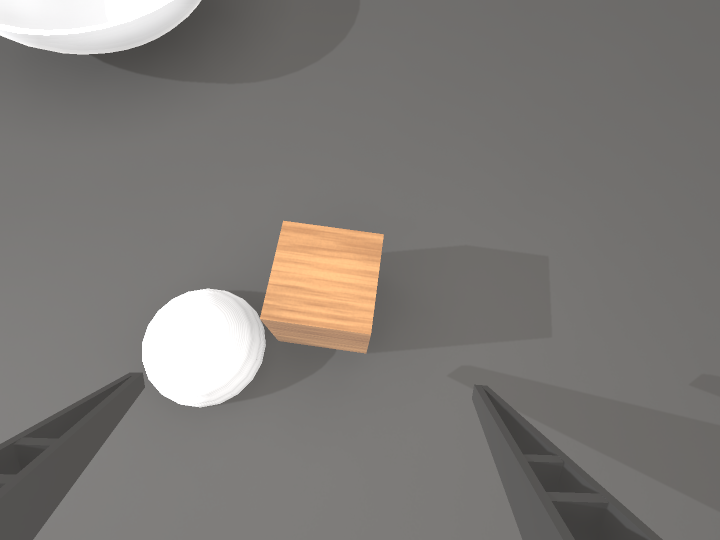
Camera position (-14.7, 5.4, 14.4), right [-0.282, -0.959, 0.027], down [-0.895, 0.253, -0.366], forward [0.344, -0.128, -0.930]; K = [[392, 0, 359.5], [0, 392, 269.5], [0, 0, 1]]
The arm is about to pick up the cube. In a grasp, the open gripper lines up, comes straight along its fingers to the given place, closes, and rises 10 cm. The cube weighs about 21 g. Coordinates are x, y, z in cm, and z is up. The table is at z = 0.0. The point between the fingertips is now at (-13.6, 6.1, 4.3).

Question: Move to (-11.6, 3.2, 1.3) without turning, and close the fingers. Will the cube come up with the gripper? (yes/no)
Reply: yes

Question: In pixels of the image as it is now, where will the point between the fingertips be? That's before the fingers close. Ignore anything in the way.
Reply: (383, 312)
